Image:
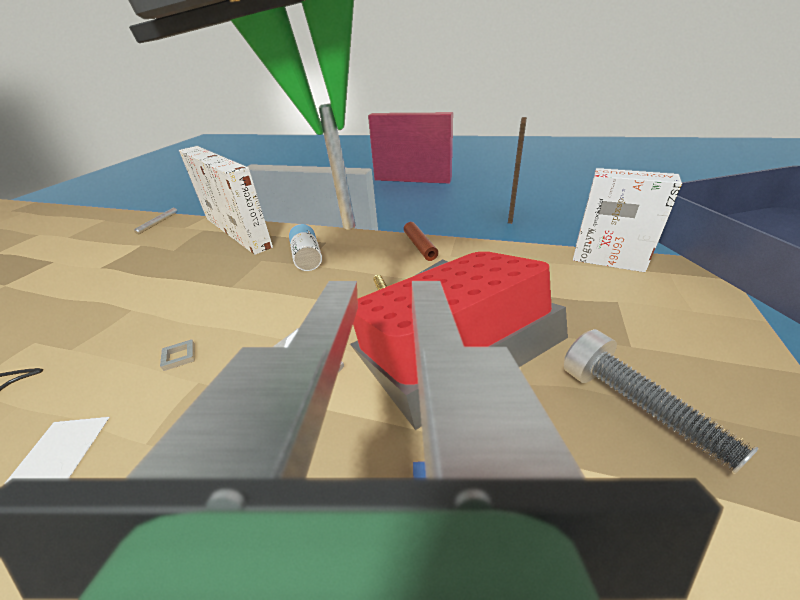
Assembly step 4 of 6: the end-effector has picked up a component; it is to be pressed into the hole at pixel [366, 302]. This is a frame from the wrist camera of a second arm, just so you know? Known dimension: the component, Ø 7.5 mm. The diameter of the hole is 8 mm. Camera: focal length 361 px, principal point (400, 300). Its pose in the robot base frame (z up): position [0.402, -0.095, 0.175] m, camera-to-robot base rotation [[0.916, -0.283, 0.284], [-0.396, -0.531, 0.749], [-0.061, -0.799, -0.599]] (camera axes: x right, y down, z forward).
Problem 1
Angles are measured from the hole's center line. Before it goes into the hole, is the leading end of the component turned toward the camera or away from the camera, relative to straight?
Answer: away
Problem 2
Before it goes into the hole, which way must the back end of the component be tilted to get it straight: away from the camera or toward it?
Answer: The back end must be tilted 10° away from the camera.
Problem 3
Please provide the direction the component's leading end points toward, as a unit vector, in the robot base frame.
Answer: [0.02, -0.10, -1.00]
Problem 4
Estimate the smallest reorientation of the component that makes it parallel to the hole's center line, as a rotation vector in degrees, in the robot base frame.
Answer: [-11, -1, 0]
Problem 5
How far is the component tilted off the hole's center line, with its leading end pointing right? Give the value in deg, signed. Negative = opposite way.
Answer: -3
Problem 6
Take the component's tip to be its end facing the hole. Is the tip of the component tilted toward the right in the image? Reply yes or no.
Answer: no
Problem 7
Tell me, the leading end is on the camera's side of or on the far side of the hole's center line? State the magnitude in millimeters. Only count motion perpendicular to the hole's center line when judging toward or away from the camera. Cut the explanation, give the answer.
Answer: camera's side, 7.2 mm
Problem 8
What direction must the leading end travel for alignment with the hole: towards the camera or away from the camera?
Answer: away
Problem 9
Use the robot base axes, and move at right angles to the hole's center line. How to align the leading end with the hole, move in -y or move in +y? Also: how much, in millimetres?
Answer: +y, 7.1 mm
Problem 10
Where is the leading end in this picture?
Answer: (349, 228)
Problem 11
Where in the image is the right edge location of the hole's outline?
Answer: (372, 300)
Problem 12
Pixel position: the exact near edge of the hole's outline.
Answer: (367, 304)
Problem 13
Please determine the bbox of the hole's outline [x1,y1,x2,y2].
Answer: [360, 299, 372, 304]
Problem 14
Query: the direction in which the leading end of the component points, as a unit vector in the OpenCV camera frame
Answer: [0.12, 0.84, 0.53]
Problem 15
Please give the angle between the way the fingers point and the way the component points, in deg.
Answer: 9 degrees
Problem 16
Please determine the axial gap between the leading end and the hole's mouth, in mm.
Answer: 50.2 mm
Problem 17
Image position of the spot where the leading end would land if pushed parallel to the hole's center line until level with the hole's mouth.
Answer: (370, 305)
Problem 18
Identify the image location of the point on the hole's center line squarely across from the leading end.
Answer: (346, 227)
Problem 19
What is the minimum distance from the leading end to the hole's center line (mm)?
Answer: 7.4 mm
